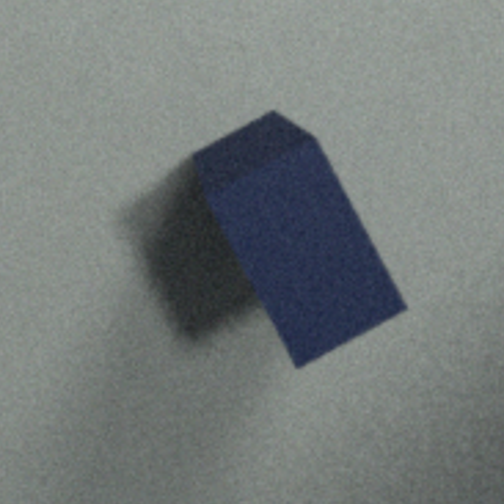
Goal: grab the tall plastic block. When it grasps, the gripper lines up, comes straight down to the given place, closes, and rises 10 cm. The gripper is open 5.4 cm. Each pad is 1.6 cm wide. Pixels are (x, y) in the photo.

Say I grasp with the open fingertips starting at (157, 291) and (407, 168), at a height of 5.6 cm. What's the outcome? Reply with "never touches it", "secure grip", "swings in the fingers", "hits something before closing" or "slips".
secure grip
